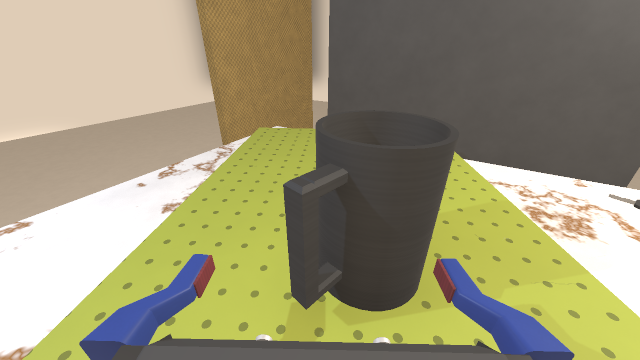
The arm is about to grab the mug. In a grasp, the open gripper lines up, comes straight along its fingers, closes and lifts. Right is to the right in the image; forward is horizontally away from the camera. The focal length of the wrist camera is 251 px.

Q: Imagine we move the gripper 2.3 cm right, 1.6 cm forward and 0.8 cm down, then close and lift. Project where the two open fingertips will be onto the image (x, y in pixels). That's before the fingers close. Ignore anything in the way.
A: [267, 250] and [460, 253]

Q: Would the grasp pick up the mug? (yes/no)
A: yes
